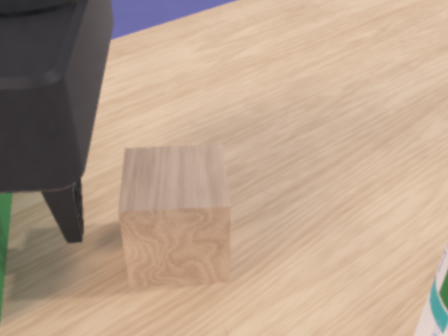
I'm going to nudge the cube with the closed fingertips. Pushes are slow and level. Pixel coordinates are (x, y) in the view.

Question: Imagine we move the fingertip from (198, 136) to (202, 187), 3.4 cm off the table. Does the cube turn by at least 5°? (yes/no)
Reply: yes
